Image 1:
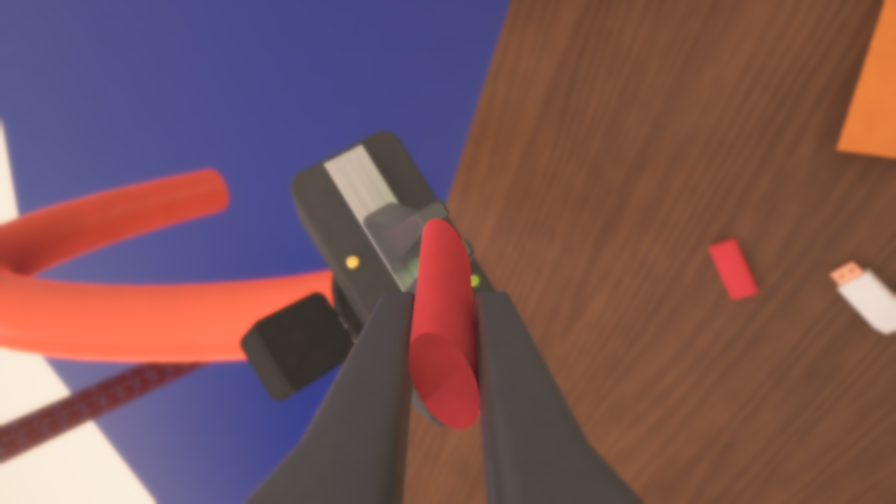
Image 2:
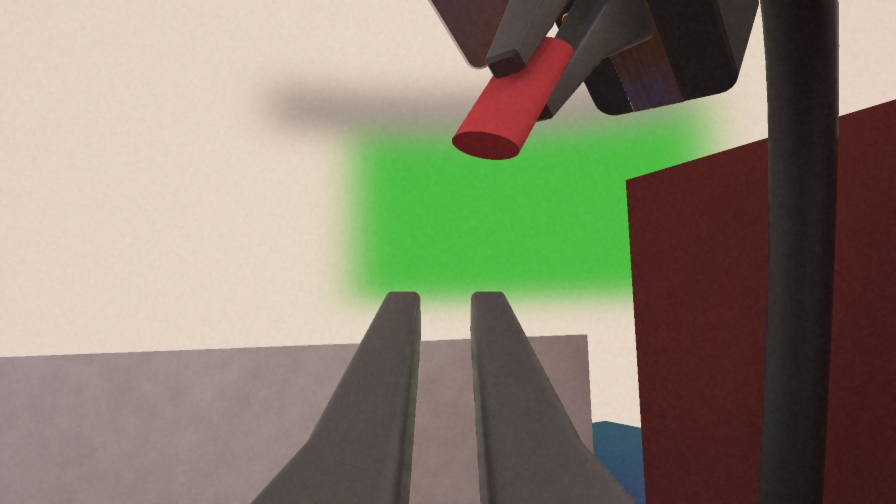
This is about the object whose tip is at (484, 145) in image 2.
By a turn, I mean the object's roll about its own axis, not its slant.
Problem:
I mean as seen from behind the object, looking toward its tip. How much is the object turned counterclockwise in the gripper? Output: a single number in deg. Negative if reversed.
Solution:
19
